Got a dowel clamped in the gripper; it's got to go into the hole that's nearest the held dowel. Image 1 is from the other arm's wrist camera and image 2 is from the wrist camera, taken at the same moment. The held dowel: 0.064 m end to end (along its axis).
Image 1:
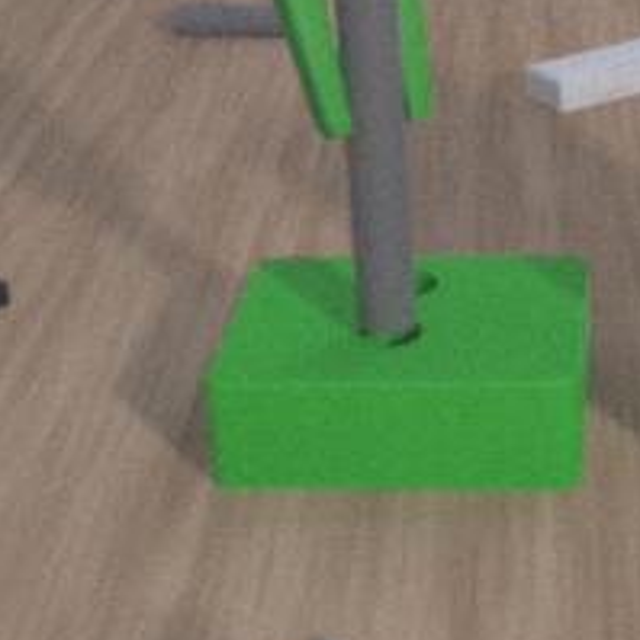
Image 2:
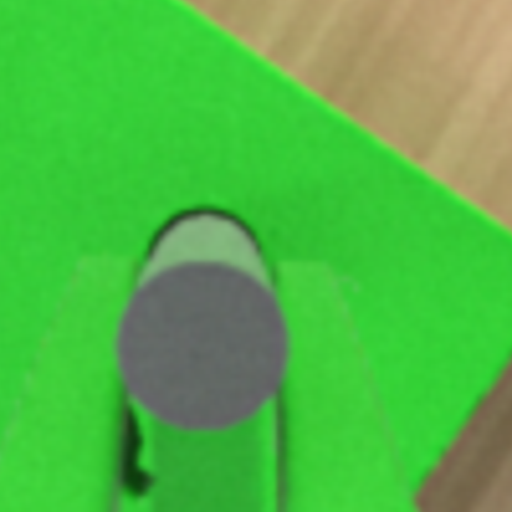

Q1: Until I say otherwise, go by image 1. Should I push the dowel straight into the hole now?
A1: Yes. It's lined up and straight, so slide it straight in.
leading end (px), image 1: [387, 321]
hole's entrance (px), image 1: [390, 333]
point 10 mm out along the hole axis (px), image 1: [385, 270]
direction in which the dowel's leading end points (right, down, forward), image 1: [0.05, 0.92, 0.39]
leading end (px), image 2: [206, 269]
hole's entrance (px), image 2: [204, 266]
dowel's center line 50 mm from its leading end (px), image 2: [203, 322]
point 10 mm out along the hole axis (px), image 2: [204, 273]
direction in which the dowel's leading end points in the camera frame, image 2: [0.00, 0.14, 0.99]
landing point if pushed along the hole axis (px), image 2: [206, 268]
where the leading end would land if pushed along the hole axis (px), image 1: [388, 333]
